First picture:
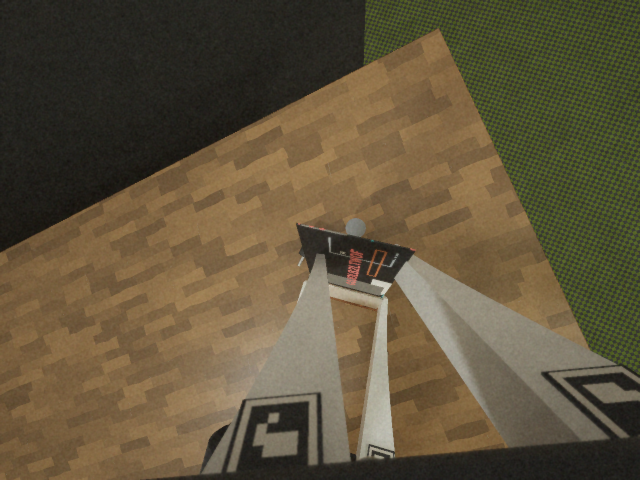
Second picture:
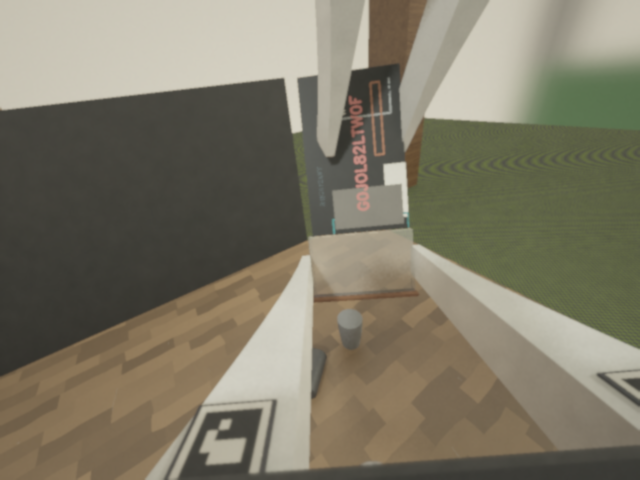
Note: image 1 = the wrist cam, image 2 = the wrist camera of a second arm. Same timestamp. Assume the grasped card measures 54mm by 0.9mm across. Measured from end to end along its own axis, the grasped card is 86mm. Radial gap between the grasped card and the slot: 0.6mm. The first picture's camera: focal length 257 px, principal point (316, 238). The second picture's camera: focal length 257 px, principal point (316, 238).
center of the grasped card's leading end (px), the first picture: (345, 287)
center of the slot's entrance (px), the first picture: (345, 286)
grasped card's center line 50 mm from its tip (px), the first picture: (349, 264)
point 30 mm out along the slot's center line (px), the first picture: (347, 274)
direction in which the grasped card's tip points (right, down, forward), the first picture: [0.06, 0.43, 0.90]
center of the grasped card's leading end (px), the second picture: (359, 232)
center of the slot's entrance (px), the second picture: (359, 232)
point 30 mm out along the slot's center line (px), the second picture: (355, 178)
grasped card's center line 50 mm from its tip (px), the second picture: (352, 140)
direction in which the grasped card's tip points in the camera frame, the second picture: [0.10, 0.99, 0.11]
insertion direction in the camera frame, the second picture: [0.09, 0.99, 0.11]
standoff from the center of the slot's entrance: 0 mm
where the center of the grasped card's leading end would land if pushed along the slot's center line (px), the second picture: (360, 232)
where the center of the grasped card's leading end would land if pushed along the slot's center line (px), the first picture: (345, 287)
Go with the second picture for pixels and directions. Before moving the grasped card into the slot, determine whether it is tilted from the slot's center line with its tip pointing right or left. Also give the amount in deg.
0 deg
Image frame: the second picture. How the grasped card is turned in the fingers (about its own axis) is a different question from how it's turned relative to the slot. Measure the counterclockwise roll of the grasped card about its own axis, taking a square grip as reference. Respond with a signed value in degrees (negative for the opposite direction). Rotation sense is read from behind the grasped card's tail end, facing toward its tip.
-21
